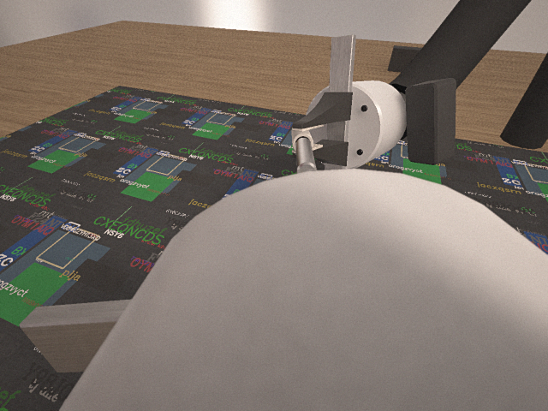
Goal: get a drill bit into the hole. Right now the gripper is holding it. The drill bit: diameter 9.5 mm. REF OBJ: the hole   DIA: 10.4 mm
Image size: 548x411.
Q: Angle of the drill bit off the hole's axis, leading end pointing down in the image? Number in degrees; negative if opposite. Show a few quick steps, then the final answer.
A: Leading end at x=303, y=144
30 mm back along its center line: x=305, y=160
If it were straight, that would be at x=306, y=156
The difference has a component of 4.4 px down in the image
At about 1.87 px/mm, that's 4.4 / 1.87 = 2.4 mm
Its back end leans asin(2.4 / 30) = 5° that way, so its leading end points up in the image
So: -5

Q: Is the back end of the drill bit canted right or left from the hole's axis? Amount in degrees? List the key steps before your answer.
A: Leading end at x=303, y=144
30 mm back along its center line: x=305, y=160
If it were straight, that would be at x=306, y=156
The difference has a component of 0.5 px left
At about 1.91 px/mm, that's 0.5 / 1.91 = 0.3 mm
Its back end leans asin(0.3 / 30) = 1° that way, so its leading end points right
So: 1° left
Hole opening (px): x=302, y=144

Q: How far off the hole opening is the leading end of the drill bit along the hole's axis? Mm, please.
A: Unclear from nearly end-on: about 0 to 15 mm. A look from the side would settle it.
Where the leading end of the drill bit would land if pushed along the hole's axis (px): x=302, y=142
